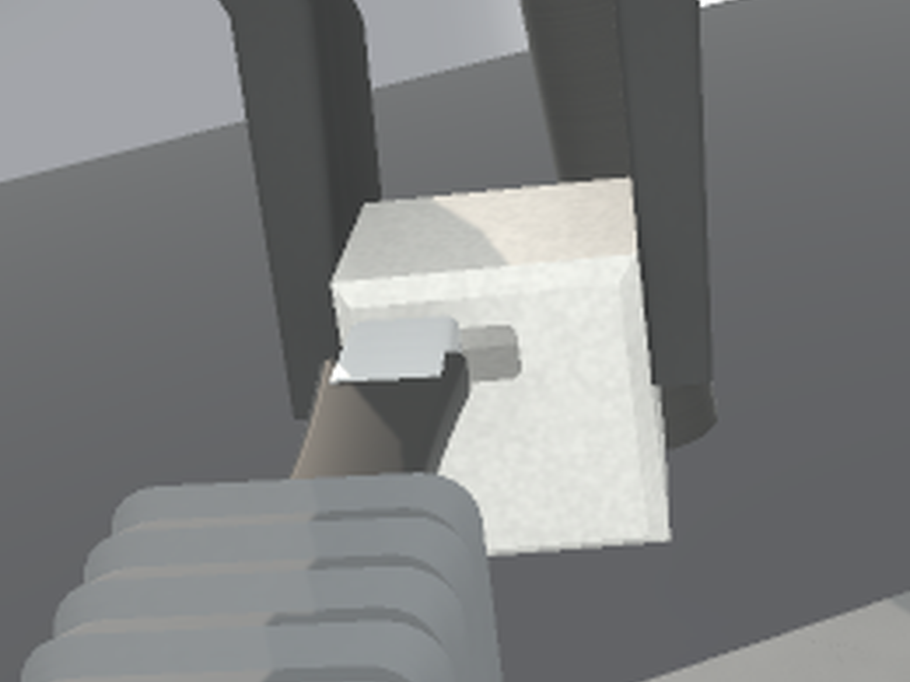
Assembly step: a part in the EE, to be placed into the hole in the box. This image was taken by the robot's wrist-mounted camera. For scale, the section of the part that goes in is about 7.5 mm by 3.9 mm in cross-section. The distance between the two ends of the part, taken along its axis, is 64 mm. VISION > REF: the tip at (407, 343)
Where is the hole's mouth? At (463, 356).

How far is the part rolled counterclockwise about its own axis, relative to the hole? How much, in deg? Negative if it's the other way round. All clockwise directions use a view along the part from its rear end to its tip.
-2
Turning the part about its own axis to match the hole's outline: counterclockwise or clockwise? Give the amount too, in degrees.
2 degrees counterclockwise
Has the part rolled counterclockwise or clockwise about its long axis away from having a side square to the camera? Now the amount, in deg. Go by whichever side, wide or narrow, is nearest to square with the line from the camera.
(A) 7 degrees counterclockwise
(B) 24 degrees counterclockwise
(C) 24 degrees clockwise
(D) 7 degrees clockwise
B
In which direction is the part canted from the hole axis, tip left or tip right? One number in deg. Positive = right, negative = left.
+1
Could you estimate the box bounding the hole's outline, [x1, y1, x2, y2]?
[403, 323, 523, 388]
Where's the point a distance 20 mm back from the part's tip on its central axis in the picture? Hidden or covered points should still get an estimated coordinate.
(352, 509)
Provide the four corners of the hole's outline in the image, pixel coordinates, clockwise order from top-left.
(403, 333), (515, 323), (523, 378), (412, 388)
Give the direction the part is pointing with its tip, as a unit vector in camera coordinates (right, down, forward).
[0.05, -0.28, 0.96]
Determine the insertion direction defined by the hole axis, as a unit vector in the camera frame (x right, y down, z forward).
[0.03, -0.29, 0.96]
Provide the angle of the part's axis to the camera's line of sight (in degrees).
29
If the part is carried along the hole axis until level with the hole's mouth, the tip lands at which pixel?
(410, 333)
